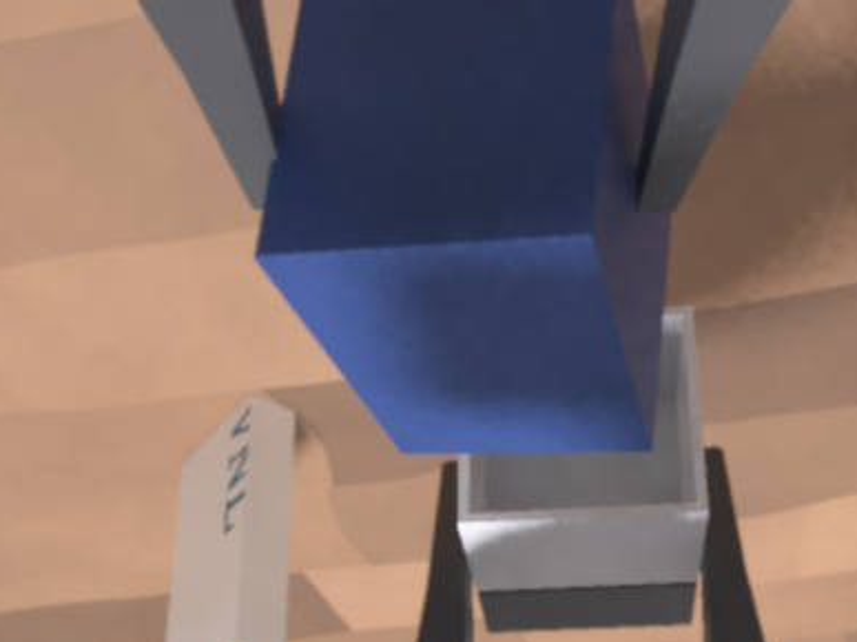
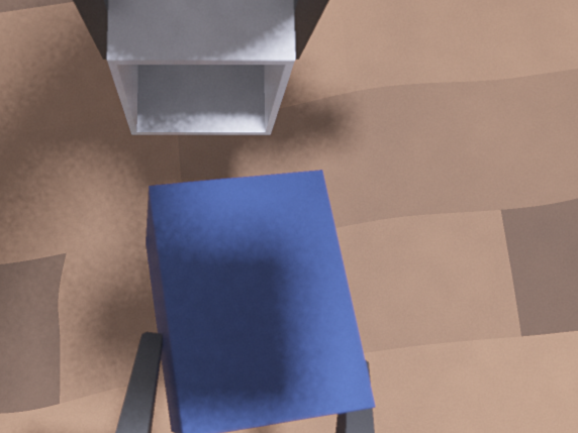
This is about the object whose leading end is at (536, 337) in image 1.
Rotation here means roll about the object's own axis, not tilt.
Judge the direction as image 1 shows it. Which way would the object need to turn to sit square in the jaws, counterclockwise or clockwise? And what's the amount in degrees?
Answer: 6.9° counterclockwise
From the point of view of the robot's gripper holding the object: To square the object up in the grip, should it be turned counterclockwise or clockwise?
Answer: Counterclockwise
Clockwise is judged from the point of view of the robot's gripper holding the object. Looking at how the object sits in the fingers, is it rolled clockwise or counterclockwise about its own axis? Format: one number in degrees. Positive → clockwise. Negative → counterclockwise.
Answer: 6.9
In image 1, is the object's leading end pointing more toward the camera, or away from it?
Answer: Away
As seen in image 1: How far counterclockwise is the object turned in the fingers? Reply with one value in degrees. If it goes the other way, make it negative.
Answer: -6.9
